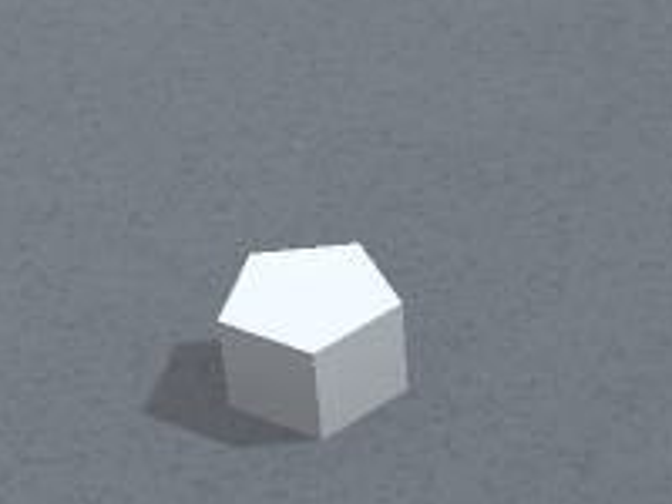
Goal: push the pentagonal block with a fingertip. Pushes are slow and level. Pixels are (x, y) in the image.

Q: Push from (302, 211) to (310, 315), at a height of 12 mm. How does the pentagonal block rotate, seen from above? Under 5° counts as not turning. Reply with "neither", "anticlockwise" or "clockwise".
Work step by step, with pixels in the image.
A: In the image, it goes mostly down.
The center of mass is at (312, 337).
The push's line passes through the center of mass.
Pushing down, through the center of mass, slides it with almost no turn.
Answer: neither
